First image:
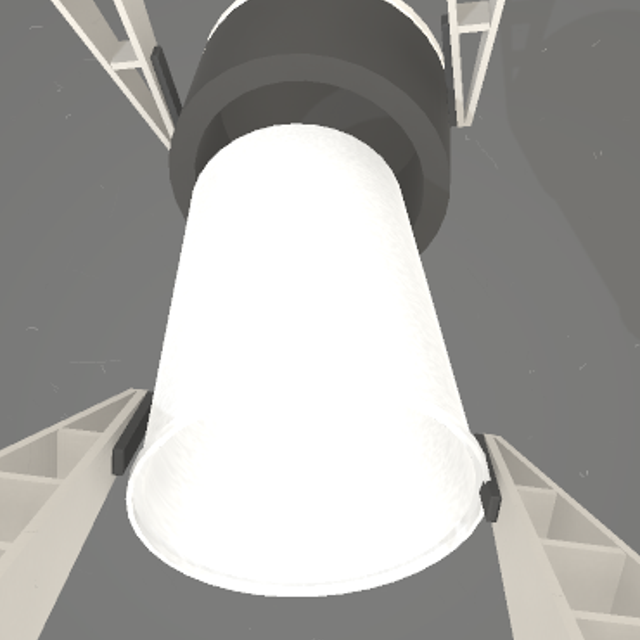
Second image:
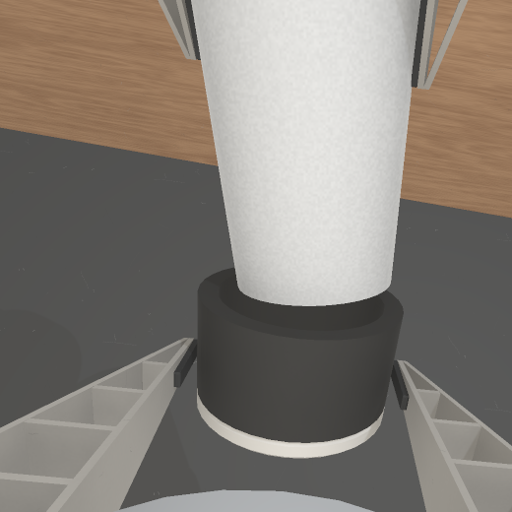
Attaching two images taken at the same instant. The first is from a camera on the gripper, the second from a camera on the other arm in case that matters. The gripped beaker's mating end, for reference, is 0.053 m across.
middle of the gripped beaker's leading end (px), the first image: (298, 217)
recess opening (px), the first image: (309, 187)
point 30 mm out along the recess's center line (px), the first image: (295, 265)
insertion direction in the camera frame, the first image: [0.06, -0.75, 0.66]
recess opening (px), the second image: (302, 295)
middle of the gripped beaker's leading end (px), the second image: (314, 280)
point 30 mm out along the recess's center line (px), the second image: (311, 206)
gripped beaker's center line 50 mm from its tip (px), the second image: (310, 123)
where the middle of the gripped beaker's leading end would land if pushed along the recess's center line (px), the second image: (313, 290)
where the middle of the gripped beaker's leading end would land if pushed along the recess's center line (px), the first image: (299, 208)
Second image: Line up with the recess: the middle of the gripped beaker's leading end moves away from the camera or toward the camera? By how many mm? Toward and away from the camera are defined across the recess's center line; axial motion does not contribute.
toward, 6 mm
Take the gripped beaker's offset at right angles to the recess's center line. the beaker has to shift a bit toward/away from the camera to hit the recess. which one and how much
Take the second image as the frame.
toward, 6 mm
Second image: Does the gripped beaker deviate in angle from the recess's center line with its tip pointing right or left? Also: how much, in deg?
right, 8 degrees
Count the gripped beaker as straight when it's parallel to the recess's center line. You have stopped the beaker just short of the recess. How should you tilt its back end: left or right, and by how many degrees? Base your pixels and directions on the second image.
Right, 8°
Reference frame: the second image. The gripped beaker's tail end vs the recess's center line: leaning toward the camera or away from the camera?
away
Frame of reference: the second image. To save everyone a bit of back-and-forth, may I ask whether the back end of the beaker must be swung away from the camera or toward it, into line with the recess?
Toward
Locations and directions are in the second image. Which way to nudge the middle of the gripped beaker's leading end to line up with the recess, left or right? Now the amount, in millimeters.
left, 4 mm
